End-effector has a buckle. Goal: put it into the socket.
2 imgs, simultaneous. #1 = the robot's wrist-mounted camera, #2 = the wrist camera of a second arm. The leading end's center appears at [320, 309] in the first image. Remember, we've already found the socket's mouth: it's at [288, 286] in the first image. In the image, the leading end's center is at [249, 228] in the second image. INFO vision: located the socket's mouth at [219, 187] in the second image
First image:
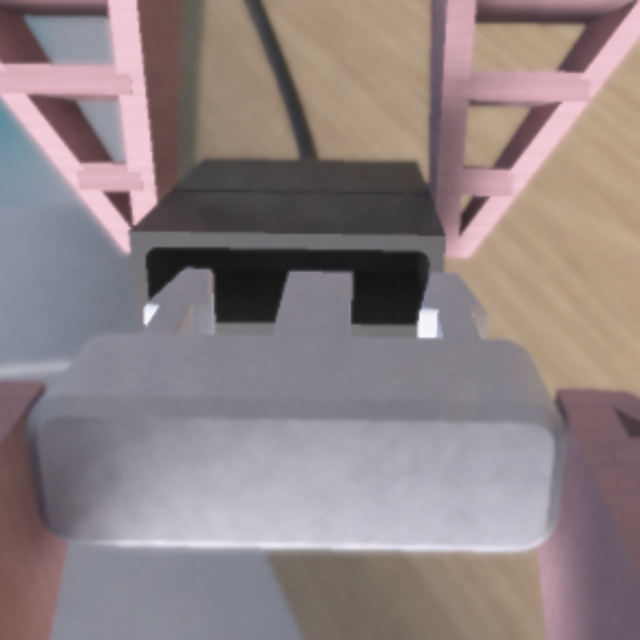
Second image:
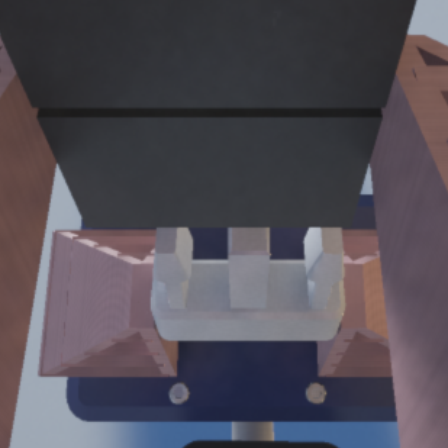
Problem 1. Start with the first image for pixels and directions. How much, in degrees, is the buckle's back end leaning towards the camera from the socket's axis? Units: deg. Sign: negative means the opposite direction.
0
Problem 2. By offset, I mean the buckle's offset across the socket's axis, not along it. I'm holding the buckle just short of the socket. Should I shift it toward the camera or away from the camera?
I should shift it away from the camera.
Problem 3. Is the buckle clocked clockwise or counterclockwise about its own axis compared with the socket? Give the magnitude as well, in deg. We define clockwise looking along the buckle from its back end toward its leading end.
0°
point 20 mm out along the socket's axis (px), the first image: [273, 345]
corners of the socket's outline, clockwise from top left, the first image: [144, 246], [430, 250], [427, 325], [150, 321]
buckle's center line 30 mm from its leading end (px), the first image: [303, 433]
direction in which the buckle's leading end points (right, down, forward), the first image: [0.01, -0.42, 0.91]
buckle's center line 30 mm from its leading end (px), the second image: [247, 299]
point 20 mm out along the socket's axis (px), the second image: [223, 249]
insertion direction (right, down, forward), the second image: [0.00, -0.62, -0.78]
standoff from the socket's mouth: 10.9 mm
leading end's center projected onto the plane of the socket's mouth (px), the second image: [249, 192]
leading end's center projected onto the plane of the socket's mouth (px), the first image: [324, 280]
